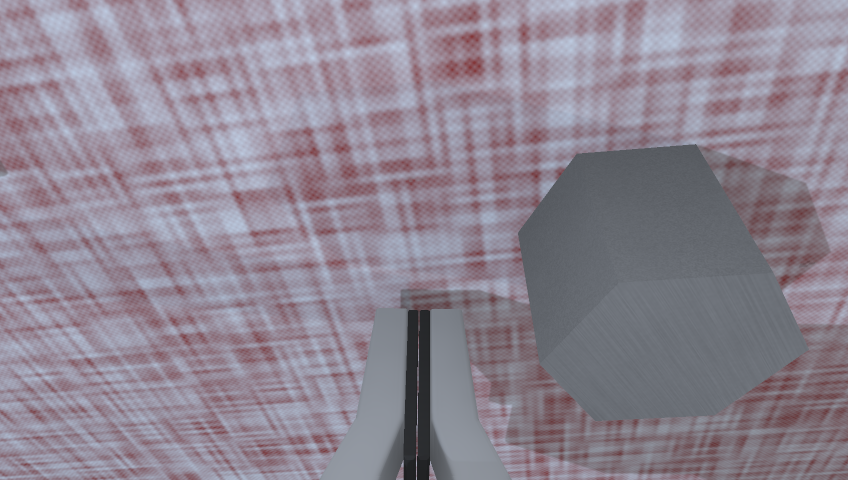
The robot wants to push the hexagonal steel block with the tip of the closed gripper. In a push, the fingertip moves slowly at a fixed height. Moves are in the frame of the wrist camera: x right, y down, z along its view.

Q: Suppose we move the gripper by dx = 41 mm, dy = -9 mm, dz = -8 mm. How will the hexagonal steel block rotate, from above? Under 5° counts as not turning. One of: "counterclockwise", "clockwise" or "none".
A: counterclockwise

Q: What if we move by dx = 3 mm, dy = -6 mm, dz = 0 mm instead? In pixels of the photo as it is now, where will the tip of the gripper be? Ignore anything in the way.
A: [433, 304]

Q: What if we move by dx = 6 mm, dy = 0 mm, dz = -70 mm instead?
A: [470, 438]

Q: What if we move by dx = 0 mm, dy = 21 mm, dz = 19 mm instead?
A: [419, 403]
